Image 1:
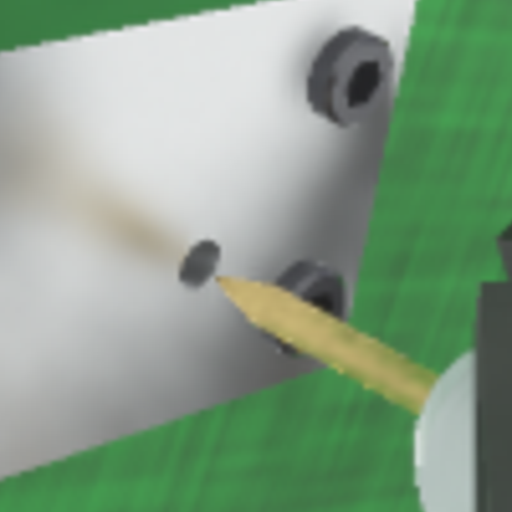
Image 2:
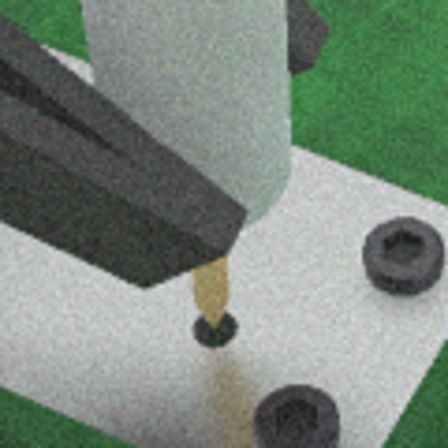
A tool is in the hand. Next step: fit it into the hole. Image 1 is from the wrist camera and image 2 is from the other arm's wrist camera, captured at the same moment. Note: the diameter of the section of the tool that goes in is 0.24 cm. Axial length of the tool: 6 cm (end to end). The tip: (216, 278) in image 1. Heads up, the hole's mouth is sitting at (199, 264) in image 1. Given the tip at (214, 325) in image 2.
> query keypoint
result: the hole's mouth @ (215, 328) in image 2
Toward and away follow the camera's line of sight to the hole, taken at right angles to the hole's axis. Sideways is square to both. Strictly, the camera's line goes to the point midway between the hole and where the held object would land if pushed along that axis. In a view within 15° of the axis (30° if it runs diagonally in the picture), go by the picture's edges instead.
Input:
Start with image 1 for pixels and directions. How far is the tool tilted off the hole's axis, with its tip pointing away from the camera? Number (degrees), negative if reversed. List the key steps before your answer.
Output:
If it were straight, the tool would be seen about 54° from end-on
It's seen about 57° from end-on
Its tail end leans 57 - 54 = 3° away from the camera, so its tip points towards the camera
Answer: -3
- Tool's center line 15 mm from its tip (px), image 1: (421, 391)
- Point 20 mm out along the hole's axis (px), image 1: (460, 420)
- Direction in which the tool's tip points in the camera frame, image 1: [-0.79, -0.35, 0.50]
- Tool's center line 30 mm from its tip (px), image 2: (189, 60)
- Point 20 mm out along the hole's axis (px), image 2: (182, 153)
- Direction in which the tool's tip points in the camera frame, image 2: [-0.08, 0.61, 0.79]
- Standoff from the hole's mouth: 1.2 mm
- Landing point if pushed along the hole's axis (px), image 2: (216, 334)
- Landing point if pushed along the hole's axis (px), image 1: (202, 269)
